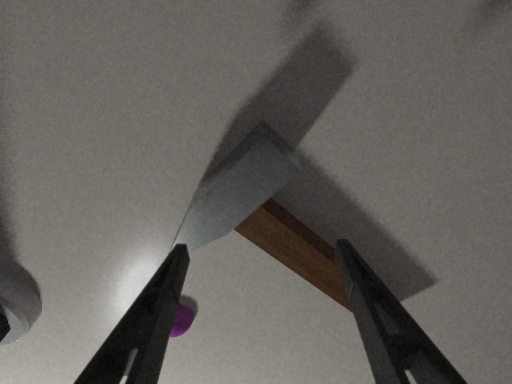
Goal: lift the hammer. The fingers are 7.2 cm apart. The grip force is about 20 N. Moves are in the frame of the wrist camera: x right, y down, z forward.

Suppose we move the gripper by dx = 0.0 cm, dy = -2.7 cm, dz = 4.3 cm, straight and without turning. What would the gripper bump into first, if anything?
The hammer

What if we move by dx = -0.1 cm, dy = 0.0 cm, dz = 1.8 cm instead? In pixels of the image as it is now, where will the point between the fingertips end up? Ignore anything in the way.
(258, 243)

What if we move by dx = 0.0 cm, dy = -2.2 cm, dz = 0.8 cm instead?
(261, 204)
